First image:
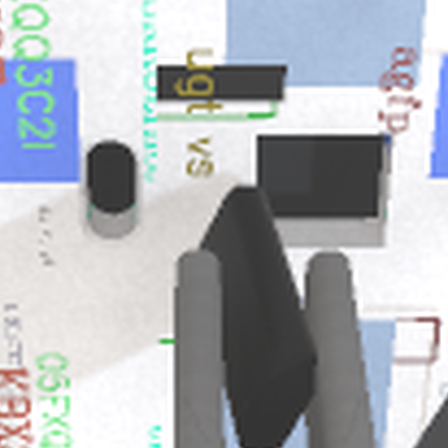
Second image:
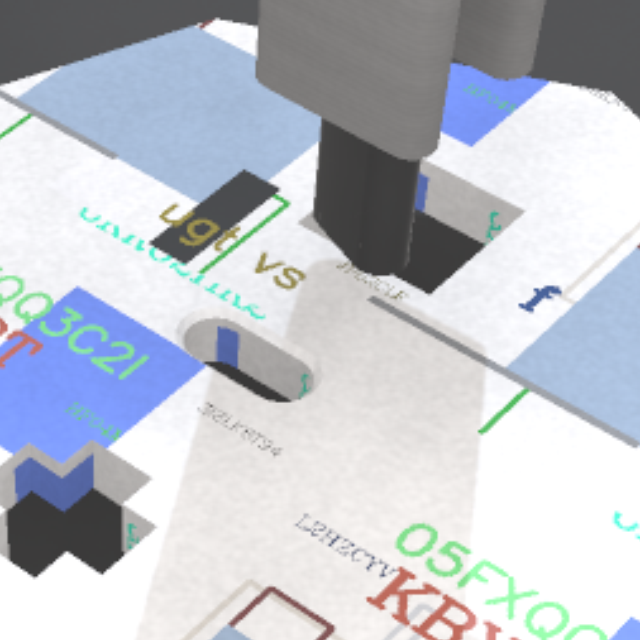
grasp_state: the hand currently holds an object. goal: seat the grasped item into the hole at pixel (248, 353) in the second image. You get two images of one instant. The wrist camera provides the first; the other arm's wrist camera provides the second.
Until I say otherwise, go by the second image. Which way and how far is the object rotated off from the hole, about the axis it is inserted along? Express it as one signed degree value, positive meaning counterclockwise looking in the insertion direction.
-26°
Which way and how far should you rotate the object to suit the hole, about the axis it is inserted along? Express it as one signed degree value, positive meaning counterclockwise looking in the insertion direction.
+26°
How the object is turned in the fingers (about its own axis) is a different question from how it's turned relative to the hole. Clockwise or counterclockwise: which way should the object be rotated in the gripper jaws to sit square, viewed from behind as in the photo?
Counterclockwise
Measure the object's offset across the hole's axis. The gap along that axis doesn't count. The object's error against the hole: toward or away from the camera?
Away
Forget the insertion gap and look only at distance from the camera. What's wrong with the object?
Too far from the camera.
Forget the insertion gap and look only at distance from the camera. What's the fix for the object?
Move it toward the camera.
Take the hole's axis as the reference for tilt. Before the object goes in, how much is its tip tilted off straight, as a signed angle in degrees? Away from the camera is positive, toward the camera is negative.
-7°
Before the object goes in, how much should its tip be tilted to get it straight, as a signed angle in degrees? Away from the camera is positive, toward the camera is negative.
+7°
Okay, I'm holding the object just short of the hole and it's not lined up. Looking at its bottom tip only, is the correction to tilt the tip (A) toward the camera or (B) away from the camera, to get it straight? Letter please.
B
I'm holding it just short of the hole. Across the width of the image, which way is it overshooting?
To the right.
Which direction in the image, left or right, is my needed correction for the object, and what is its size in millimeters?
Left, 8.7 mm
